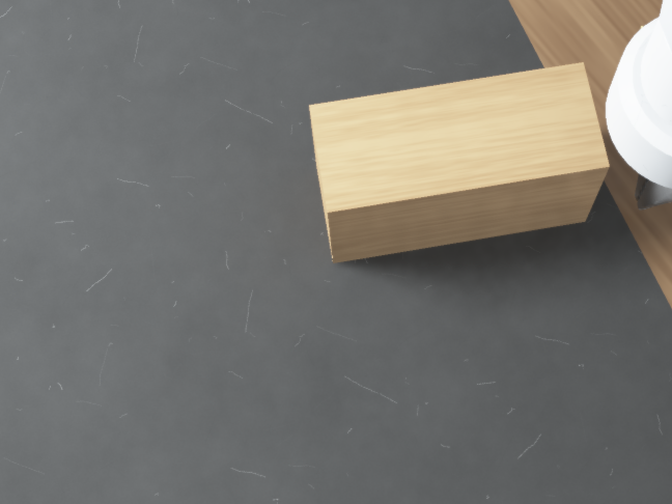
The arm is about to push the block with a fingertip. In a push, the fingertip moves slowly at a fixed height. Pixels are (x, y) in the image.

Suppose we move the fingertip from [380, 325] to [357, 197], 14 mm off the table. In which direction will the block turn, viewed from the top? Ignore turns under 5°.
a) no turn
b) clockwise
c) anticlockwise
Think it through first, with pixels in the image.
In the image, it goes mostly up.
The center of mass is at [453, 166]. Projected to the push's height, it's at [451, 183].
The push's line passes left of the center of mass.
Pushing up, left of the center of mass, turns it clockwise.
Answer: b
